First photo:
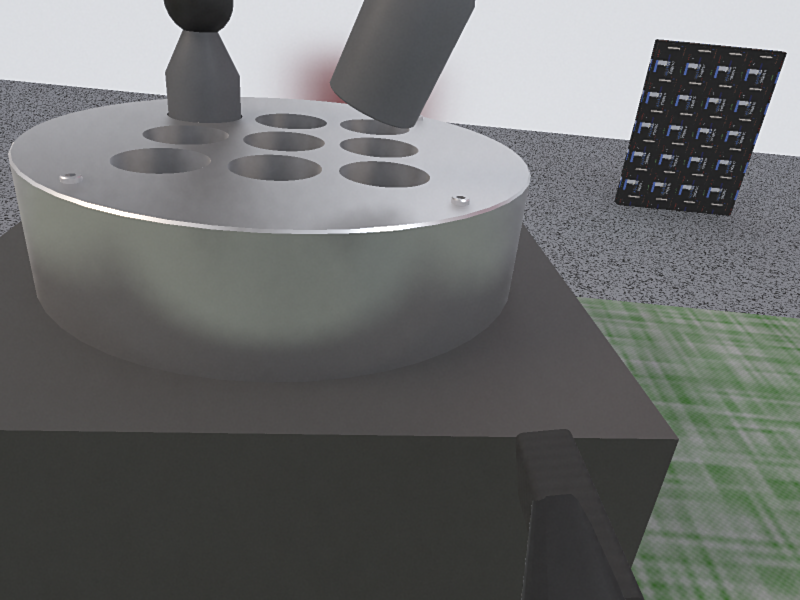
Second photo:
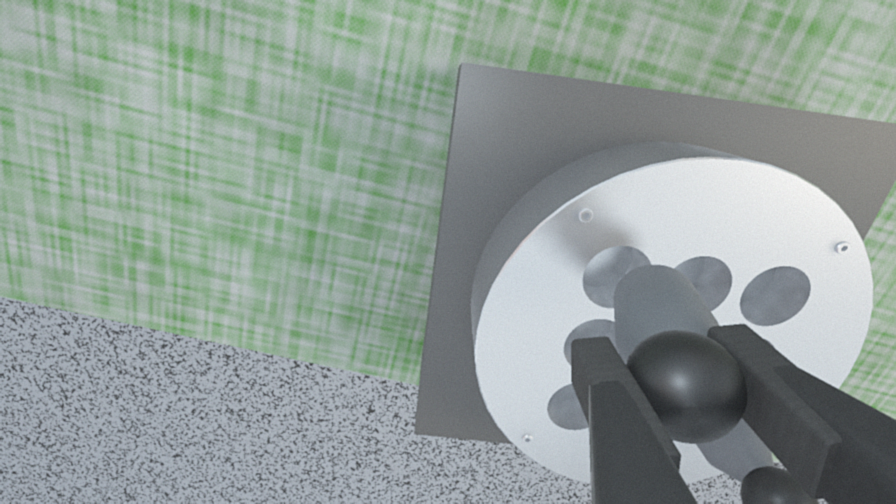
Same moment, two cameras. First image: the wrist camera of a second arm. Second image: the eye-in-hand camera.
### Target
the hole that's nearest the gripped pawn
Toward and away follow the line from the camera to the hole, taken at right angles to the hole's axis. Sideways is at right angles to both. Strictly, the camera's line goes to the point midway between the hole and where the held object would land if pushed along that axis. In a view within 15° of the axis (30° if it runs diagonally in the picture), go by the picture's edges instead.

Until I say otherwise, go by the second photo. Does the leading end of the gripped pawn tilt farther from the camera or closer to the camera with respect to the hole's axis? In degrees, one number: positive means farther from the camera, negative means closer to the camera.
21
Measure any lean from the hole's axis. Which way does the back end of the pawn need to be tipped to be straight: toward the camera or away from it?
The back end needs to be tipped away from the camera.
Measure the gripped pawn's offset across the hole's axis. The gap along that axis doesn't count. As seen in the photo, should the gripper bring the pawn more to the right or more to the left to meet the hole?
It should bring it more to the left.
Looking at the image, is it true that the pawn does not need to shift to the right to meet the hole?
Yes
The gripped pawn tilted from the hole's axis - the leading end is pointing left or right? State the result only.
Right
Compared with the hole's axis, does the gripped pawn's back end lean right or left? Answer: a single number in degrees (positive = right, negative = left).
-8
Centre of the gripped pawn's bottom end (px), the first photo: (372, 104)
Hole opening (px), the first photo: (384, 173)
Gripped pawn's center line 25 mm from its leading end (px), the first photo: (412, 18)
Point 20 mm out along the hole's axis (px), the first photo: (389, 105)
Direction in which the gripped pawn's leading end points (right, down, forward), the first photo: [-0.44, 0.76, 0.48]
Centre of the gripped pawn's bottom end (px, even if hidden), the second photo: (653, 300)
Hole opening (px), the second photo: (617, 278)
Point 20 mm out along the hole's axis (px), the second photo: (638, 302)
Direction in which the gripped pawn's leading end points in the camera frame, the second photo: [0.34, -0.20, 0.92]
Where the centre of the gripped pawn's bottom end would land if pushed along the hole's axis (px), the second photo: (631, 276)
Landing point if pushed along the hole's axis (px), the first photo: (368, 174)
